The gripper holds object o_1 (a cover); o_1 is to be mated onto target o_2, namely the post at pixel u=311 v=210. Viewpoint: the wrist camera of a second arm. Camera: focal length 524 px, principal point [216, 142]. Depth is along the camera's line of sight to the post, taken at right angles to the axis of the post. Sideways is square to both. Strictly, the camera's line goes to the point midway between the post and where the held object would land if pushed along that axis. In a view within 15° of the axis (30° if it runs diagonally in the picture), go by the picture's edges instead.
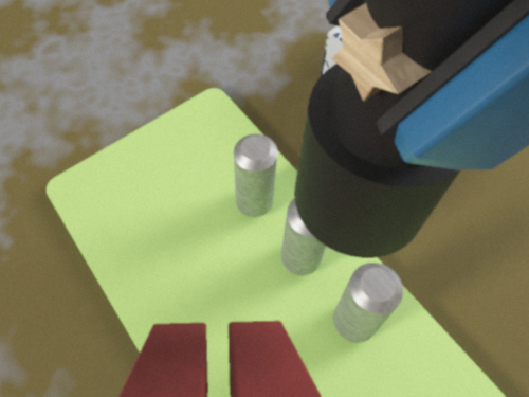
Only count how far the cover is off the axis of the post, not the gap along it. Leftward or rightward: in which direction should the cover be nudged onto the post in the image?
Leftward
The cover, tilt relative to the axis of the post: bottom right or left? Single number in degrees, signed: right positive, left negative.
-0.2
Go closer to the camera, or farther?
Farther.
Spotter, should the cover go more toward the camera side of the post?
No
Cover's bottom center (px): [358, 197]
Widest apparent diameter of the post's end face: 32 px
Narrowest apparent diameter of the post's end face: 28 px
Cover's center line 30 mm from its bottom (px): [416, 50]
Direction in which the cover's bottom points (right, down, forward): [0.05, 0.54, 0.84]
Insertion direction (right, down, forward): [0.05, 0.55, 0.84]
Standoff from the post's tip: 47 mm
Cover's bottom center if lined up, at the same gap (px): [341, 82]
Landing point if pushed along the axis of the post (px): [319, 298]
